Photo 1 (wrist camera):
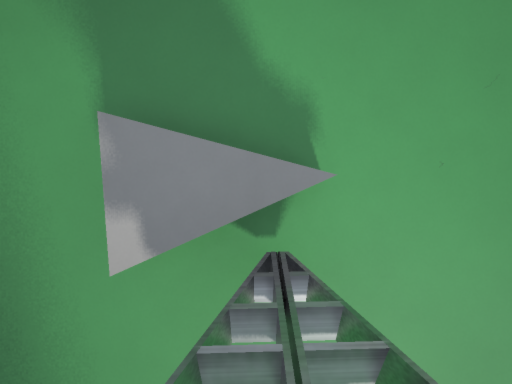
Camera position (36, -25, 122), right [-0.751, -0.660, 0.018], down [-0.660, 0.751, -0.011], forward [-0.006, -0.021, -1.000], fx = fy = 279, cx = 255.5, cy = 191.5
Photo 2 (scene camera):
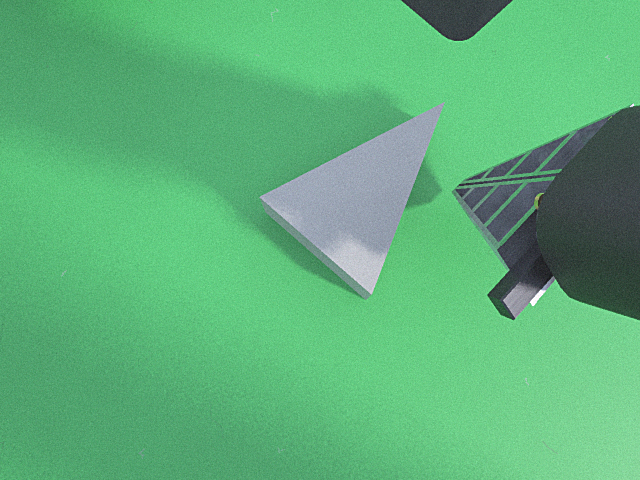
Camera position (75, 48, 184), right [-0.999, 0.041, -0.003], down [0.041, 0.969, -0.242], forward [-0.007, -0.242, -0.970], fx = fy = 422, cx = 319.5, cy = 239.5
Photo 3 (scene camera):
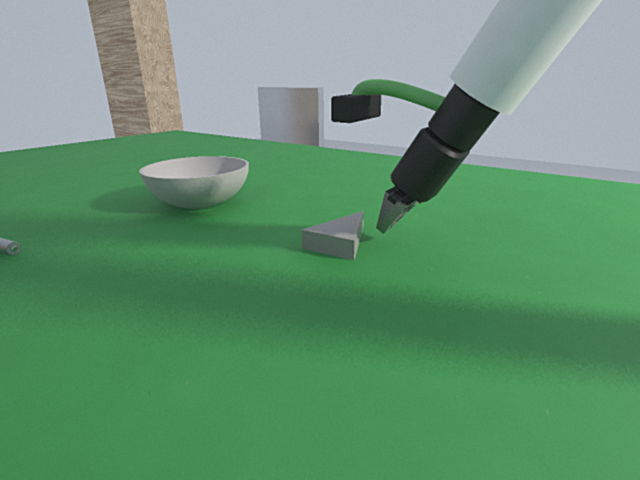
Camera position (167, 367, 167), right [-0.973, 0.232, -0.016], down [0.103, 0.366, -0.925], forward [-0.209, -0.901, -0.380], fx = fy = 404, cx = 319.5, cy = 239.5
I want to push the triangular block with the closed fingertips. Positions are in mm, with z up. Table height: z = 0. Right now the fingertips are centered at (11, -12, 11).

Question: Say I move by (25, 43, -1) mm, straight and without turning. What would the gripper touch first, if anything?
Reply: Nothing

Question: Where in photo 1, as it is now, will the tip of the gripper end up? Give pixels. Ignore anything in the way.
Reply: (157, 300)

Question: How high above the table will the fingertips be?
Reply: 10 mm
